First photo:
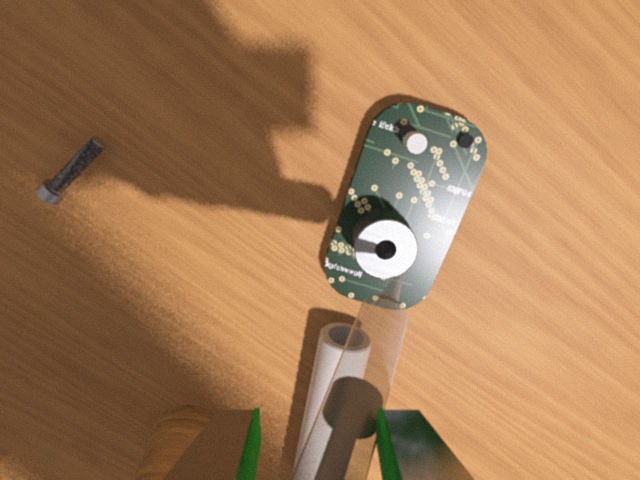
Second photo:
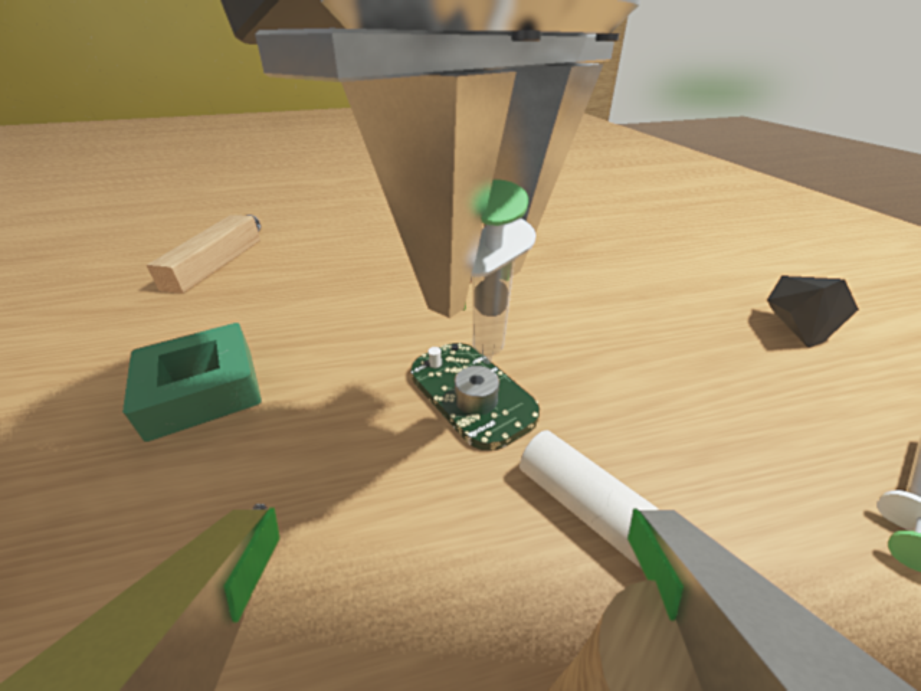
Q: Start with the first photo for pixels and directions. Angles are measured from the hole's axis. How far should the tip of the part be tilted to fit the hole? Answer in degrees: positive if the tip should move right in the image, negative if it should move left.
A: -22°
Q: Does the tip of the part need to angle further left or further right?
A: Further left
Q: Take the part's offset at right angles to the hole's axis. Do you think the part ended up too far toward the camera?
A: No
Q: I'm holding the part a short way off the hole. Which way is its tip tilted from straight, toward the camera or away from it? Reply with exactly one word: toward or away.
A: toward
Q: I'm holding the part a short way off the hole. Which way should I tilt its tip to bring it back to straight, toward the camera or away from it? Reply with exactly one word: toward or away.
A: away
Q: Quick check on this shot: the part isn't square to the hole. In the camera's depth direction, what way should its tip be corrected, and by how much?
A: Away from the camera, 6°
